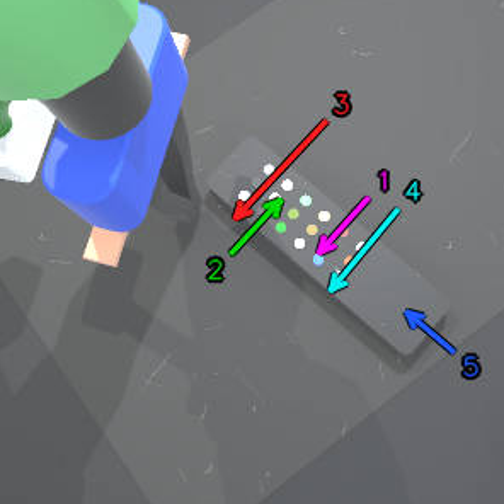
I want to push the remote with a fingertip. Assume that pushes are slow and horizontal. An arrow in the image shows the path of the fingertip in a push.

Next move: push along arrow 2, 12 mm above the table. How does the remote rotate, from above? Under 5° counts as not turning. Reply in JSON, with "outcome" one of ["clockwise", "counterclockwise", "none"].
{"outcome": "clockwise"}
